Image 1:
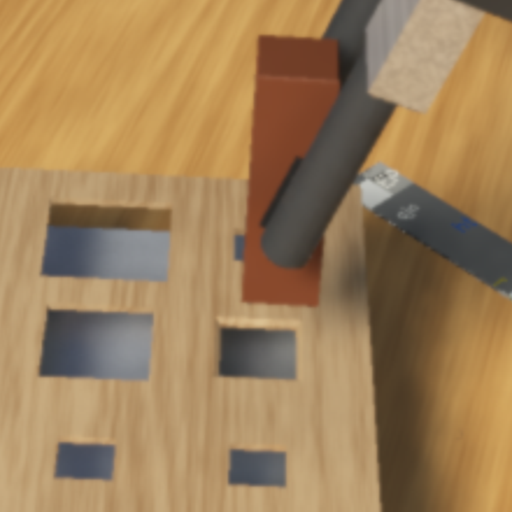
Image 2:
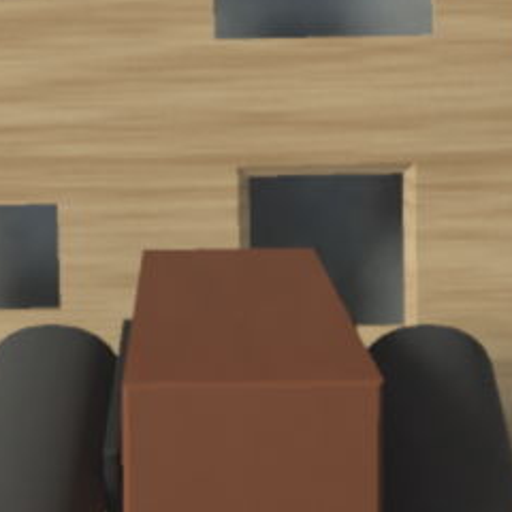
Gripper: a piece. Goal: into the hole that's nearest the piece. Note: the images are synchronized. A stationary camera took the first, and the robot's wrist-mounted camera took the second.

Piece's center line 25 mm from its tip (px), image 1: (287, 195)
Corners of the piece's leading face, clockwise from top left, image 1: (243, 257), (317, 261), (317, 308), (241, 303)
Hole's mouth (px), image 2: (327, 252)
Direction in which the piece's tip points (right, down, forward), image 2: [-0.05, -0.09, 0.99]
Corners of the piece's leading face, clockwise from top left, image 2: (142, 248), (312, 247), (312, 413), (144, 415)
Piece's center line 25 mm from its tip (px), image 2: (236, 387)
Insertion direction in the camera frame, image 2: [0.00, -0.10, 1.00]
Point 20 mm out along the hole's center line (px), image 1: (263, 287)
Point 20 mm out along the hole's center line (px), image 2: (334, 279)

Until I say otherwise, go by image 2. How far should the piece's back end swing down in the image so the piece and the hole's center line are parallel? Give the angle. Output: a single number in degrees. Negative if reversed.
0
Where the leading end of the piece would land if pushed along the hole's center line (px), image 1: (271, 381)
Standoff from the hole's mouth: 3.19 cm
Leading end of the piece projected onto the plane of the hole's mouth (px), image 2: (233, 280)
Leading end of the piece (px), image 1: (280, 282)

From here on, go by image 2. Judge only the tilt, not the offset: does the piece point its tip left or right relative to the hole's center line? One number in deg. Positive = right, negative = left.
-3

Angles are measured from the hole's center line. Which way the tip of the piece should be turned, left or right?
It should be turned to the right.

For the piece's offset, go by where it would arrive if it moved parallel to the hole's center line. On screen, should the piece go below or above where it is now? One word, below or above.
above
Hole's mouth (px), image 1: (258, 348)
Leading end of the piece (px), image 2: (228, 331)
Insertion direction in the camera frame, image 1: [-0.08, 0.77, 0.63]

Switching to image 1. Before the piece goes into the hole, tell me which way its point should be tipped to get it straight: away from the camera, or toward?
Away
